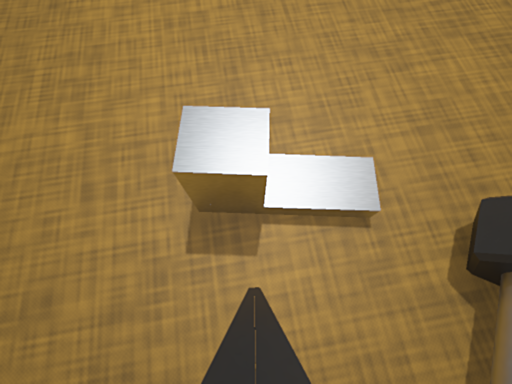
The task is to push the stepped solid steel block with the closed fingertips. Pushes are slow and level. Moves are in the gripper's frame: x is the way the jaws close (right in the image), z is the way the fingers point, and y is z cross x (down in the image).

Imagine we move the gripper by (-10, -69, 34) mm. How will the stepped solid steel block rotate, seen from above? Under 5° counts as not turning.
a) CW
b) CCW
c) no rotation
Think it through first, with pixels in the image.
The push goes from (254, 290) to (237, 166).
In the image, it goes mostly up.
The center of mass is at (257, 173). Projected to the push's height, it's at (257, 182).
The push's line passes left of the center of mass.
Pushing up, left of the center of mass, turns it clockwise.
Answer: a

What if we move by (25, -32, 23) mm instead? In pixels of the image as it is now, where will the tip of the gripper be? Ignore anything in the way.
(292, 224)

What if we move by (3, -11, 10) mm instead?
(259, 263)

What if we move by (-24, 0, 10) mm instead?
(213, 283)
